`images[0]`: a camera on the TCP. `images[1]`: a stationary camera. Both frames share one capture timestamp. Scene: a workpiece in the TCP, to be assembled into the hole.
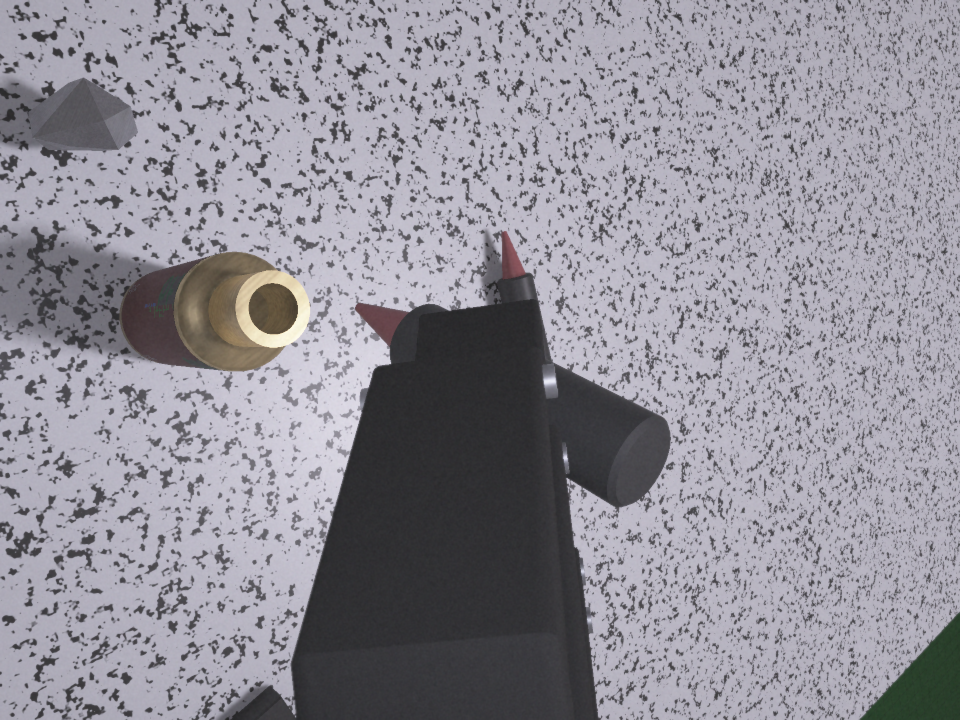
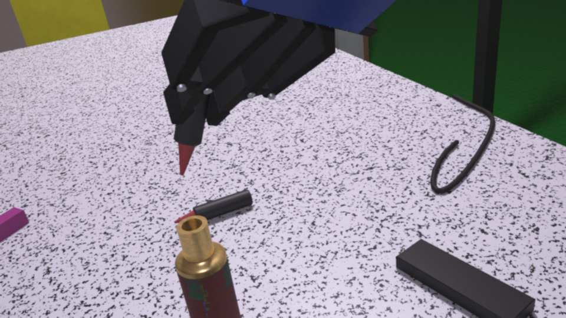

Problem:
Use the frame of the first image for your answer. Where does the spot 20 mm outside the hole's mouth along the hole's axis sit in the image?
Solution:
(306, 306)
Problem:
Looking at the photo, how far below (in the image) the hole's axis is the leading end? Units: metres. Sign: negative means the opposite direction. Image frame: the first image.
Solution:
0.0011
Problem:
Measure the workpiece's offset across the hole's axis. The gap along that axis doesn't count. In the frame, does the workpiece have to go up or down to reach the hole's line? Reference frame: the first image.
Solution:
It has to go up in the frame.
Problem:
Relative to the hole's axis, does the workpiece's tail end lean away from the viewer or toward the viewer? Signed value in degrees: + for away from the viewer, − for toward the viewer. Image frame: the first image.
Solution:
10
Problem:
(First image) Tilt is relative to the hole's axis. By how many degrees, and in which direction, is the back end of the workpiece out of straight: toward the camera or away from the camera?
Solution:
10°, away from the camera
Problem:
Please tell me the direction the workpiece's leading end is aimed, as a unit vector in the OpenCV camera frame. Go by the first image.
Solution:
[-0.69, -0.37, 0.62]
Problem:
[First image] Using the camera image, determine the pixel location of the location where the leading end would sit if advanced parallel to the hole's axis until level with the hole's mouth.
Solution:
(302, 311)
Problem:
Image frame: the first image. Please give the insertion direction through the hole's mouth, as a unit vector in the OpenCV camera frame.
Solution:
[-0.59, -0.02, 0.81]
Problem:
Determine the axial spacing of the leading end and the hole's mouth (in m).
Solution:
0.0315 m
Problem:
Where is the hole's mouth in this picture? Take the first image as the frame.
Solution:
(273, 308)
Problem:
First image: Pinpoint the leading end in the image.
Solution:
(359, 307)
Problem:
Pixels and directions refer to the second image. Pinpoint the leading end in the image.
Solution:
(181, 174)
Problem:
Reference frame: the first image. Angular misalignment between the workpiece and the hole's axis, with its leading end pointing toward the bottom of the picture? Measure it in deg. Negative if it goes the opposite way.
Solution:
-22
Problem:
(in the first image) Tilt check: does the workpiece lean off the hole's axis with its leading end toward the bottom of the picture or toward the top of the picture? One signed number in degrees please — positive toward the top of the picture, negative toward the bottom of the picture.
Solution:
22
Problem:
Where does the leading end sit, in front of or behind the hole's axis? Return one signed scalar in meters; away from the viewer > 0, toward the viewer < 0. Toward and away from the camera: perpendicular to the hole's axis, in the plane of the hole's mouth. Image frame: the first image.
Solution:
0.0075
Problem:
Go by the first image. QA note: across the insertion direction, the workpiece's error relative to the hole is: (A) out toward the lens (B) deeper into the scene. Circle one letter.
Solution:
B
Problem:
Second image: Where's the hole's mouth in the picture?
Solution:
(191, 224)
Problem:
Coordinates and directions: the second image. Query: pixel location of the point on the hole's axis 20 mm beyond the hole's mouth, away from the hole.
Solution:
(184, 197)
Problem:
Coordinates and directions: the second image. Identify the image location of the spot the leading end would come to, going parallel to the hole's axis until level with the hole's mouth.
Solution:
(192, 217)
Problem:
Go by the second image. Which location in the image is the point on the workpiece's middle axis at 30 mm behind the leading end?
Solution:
(189, 127)
